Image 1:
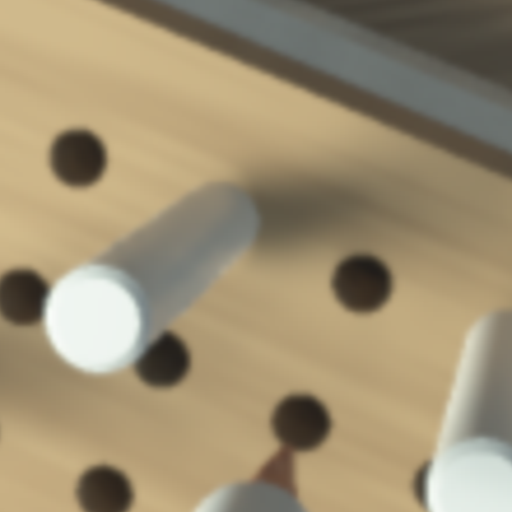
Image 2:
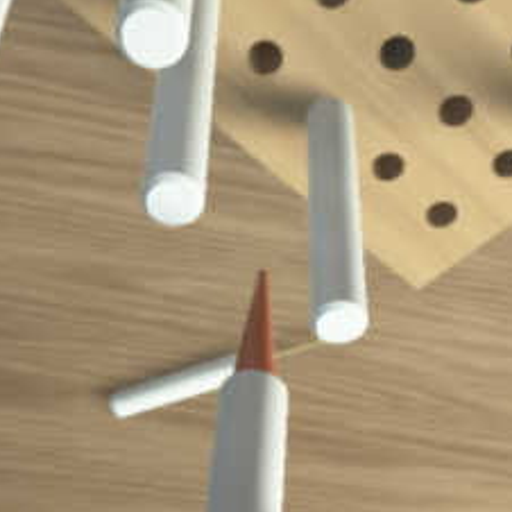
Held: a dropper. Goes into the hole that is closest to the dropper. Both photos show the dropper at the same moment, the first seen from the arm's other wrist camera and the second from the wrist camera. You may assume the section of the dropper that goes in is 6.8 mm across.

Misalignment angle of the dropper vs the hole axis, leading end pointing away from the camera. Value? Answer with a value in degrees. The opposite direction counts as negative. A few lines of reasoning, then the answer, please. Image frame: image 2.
If it were straight, the dropper would be seen about 41° from end-on
It's seen about 40° from end-on
Its tail end leans 41 - 40 = 1° nearer to the camera, so its leading end points further from the camera
Answer: 1
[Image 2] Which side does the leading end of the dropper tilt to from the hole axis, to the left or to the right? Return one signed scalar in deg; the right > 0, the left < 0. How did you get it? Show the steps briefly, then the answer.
Leading end at [262, 272]
30 mm back along its center line: [251, 413]
If it were straight, that would be at [260, 416]
The difference has a component of 8.8 px to the left
At about 7.21 px/mm, that's 8.8 / 7.21 = 1.2 mm
Its tail end leans asin(1.2 / 30) = 2° that way, so its leading end points to the right
Answer: 2
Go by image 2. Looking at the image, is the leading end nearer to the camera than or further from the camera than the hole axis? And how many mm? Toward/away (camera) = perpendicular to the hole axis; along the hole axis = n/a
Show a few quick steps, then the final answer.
Leading end at [262, 272], hole at [265, 57]
Gap along the axis ≈ 67.3 mm
Pushed straight in, it lands at [267, 43]
Its miss has a component of 14.1 px nearer to the camera
Scale that way ≈ 4.83 px/mm
Offset = 14.1 / 4.83 = 2.9 mm
Answer: 2.9 mm nearer
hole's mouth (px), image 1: [362, 283]
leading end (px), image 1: [286, 452]
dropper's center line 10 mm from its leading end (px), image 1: [275, 483]
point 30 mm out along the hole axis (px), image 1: [332, 333]
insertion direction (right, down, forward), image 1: [0.19, -0.17, 0.97]
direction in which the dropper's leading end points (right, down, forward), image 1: [0.14, -0.18, 0.97]
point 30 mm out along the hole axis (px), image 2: [263, 147]
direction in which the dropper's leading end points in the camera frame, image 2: [0.07, -0.79, 0.61]
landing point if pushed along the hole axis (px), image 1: [366, 308]
